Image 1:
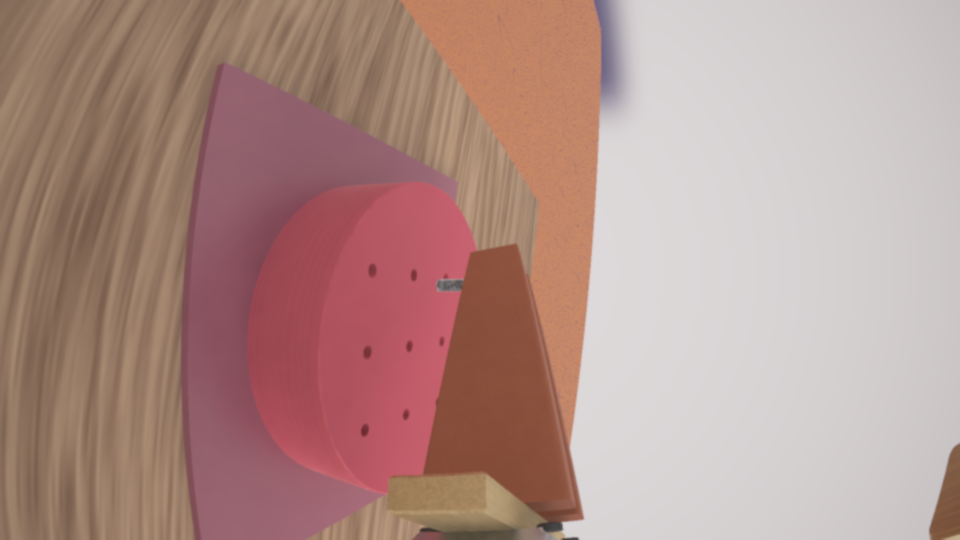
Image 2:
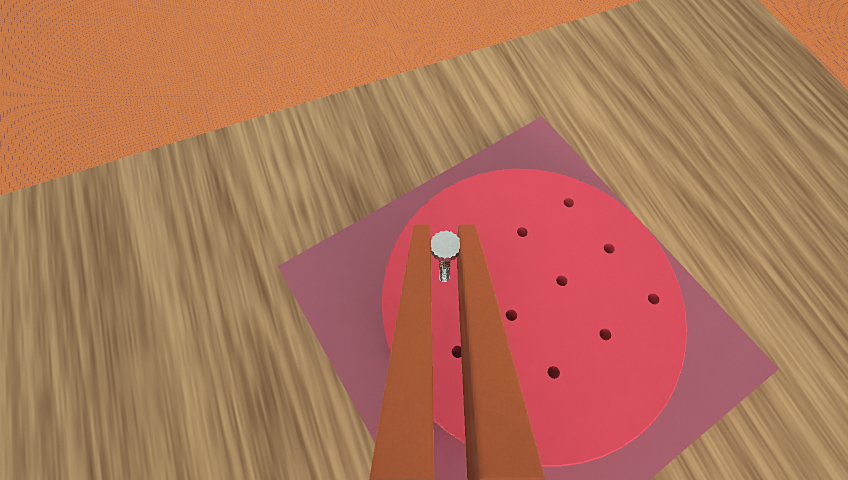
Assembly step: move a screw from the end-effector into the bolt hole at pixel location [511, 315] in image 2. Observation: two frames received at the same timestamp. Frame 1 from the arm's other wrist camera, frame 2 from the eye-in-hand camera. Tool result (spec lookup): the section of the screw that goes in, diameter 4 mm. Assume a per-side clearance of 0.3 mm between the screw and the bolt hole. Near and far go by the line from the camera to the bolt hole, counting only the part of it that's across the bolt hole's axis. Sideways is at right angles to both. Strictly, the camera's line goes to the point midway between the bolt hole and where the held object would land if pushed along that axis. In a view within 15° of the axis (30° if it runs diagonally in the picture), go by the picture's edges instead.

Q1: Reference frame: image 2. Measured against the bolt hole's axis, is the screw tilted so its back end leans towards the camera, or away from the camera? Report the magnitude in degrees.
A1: away, 3 deg
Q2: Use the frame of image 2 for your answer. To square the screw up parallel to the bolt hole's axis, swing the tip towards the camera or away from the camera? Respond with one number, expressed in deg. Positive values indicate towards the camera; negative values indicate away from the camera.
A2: -3
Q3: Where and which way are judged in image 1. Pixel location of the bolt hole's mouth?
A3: (409, 346)
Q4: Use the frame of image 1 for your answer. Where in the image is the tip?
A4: (438, 285)
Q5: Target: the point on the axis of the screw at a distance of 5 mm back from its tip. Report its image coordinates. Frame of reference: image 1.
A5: (453, 285)
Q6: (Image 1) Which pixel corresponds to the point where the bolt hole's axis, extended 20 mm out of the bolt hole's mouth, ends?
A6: (458, 352)
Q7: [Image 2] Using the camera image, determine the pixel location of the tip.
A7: (444, 277)
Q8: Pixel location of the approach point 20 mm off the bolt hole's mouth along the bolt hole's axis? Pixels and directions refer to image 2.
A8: (522, 302)
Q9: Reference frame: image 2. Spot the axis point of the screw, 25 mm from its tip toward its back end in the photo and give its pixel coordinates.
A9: (445, 247)
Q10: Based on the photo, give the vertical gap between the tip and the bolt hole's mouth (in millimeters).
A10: 19.8 mm
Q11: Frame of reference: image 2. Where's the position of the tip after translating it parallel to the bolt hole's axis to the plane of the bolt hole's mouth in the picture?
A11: (442, 292)
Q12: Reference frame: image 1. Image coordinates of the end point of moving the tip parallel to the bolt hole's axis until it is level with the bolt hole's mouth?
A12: (386, 281)
